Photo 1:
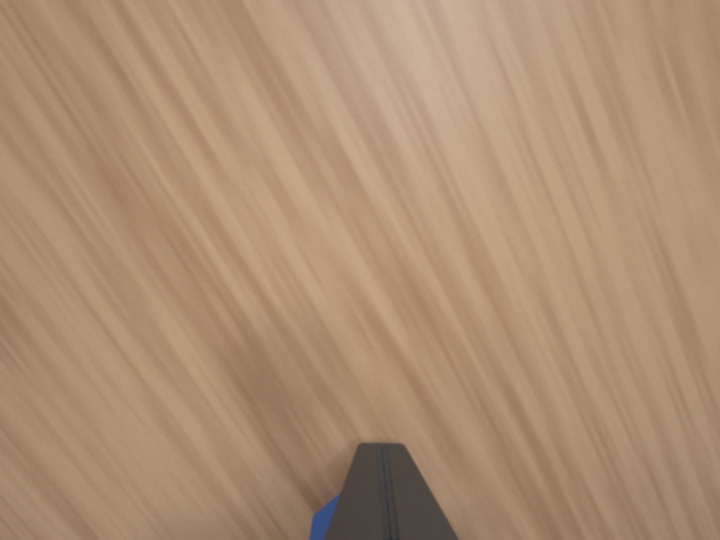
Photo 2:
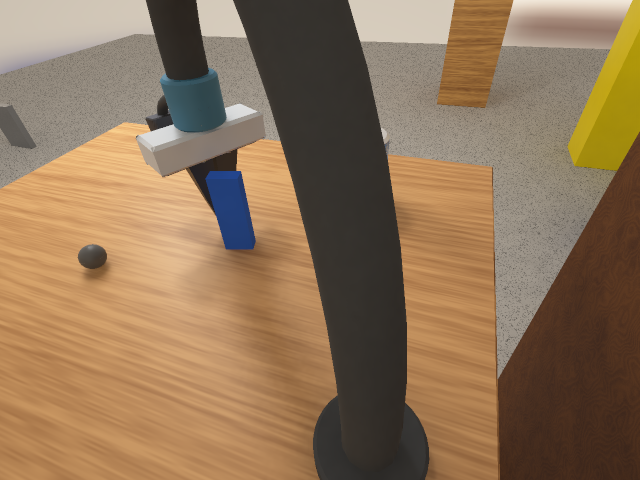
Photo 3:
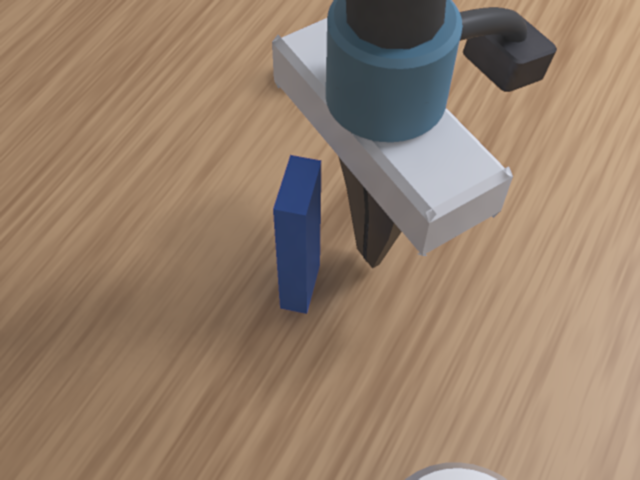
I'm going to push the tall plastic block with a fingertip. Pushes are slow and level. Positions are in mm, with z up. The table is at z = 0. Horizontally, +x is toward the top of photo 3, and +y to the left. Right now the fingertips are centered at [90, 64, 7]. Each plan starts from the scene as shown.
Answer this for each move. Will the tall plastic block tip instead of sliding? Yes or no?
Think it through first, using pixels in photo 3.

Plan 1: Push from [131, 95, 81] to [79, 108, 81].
Center of mass: [299, 240]
Path: [323, 137] to [301, 207]
The push is 81 mm up, and the edge of the base is 19 mm past the center of mass.
Tipping takes table friction over about 0.2, and most tables have more.
Answer: Yes

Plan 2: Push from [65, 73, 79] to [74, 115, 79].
Center of mass: [299, 240]
Path: [361, 229] to [288, 215]
The push is 79 mm up, and the edge of the base is 9 mm past the center of mass.
Tipping takes table friction over about 0.1, and most tables have more.
Answer: Yes
